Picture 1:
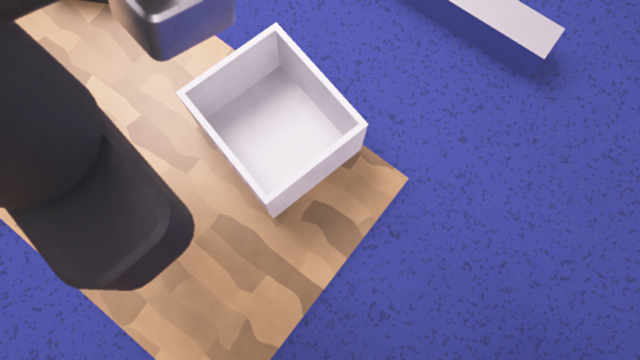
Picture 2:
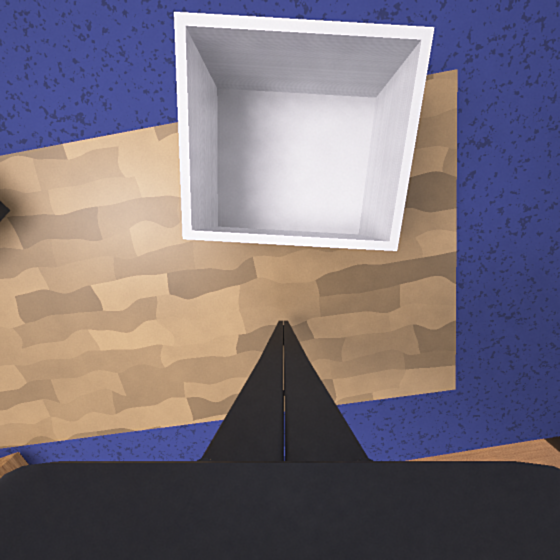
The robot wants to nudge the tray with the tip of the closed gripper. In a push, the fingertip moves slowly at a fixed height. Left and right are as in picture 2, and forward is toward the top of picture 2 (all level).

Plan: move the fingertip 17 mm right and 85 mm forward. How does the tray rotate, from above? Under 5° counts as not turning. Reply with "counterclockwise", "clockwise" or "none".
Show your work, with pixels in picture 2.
The push goes from [283, 323] to [312, 189].
In picture 2, it goes mostly up.
The center of mass is at [293, 159]. Projected to the push's height, it's at [292, 163].
The push's line passes right of the center of mass.
Pushing up, right of the center of mass, turns it counterclockwise.
Answer: counterclockwise

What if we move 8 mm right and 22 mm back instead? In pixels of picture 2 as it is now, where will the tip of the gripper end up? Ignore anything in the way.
[294, 353]

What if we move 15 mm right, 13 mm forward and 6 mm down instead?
[306, 302]
